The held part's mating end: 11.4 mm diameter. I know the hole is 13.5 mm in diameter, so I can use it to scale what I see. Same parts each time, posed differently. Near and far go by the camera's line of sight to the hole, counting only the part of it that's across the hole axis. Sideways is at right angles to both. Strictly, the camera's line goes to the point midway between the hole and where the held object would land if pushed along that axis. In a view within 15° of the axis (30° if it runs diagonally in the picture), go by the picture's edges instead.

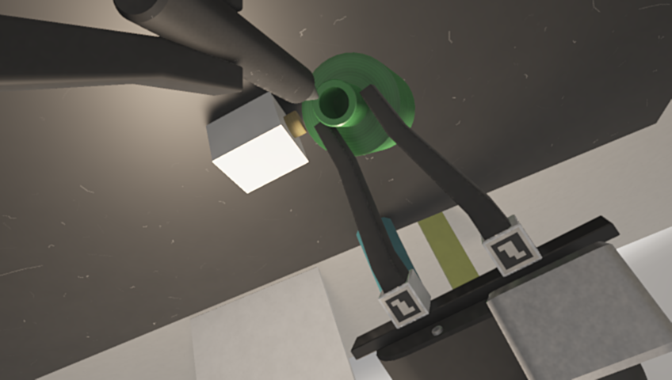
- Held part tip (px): (316, 96)
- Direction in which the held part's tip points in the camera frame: [0.28, -0.01, 0.96]

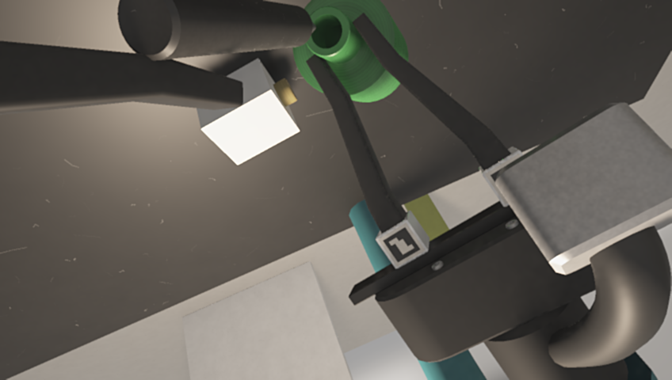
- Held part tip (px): (313, 27)
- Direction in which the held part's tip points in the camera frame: [0.27, -0.35, 0.90]

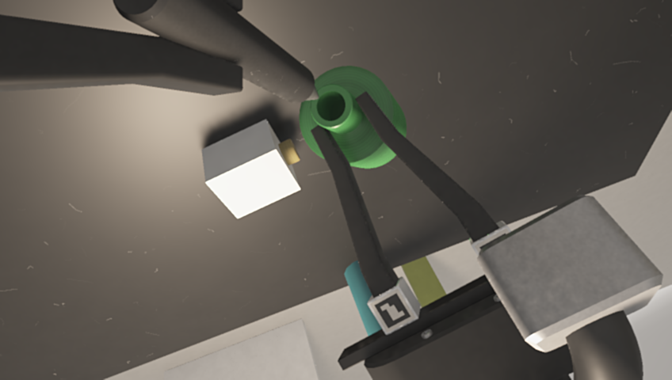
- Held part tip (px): (316, 96)
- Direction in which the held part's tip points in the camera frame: [0.28, -0.01, 0.96]

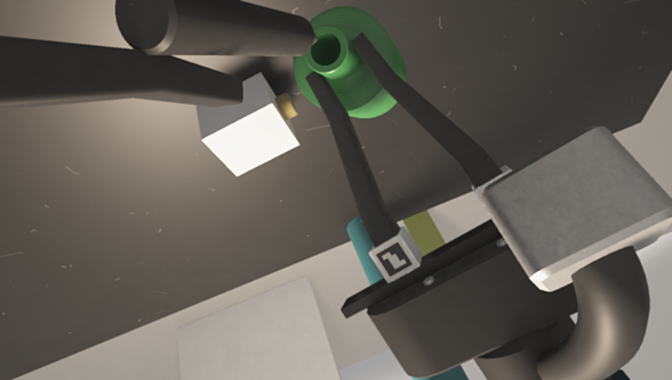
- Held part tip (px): (315, 38)
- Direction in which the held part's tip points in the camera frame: [0.28, -0.30, 0.91]

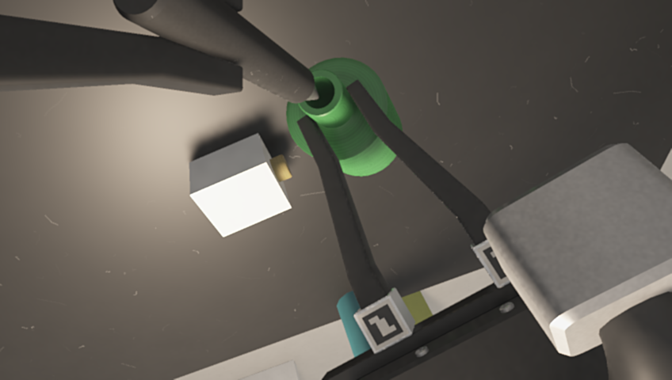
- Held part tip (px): (316, 96)
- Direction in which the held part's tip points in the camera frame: [0.28, -0.01, 0.96]

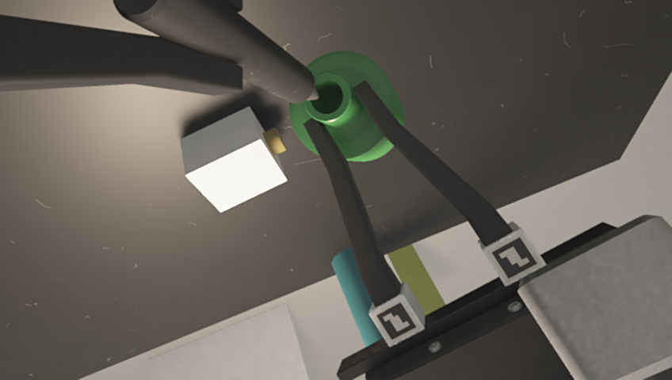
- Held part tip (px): (316, 96)
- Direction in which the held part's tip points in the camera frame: [0.28, -0.01, 0.96]

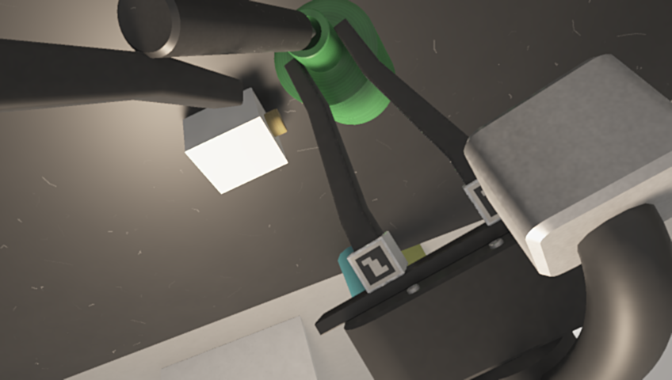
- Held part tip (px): (313, 32)
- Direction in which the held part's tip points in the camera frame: [0.27, -0.33, 0.91]

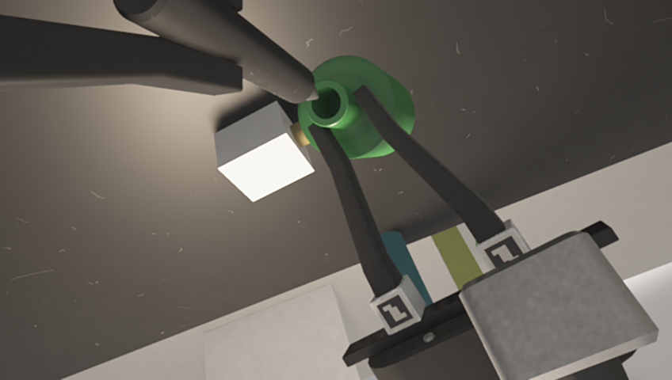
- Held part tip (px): (316, 96)
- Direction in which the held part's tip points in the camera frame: [0.28, -0.01, 0.96]
